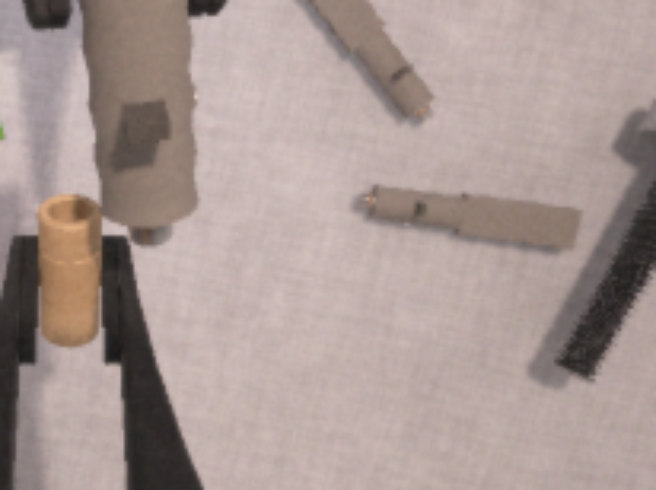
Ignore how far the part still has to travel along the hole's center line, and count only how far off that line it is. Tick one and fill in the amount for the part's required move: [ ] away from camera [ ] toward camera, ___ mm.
Away from camera, 12 mm
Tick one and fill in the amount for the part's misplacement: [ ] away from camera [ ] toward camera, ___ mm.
Toward camera, 12 mm
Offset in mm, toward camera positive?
12 mm
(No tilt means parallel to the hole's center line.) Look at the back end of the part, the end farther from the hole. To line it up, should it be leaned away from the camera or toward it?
Toward it
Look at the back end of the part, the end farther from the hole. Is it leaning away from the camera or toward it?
Away
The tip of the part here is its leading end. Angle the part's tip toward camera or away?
away
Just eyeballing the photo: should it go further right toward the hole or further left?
It should go further left.
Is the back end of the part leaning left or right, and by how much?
Left, 7°
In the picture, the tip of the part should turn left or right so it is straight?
left
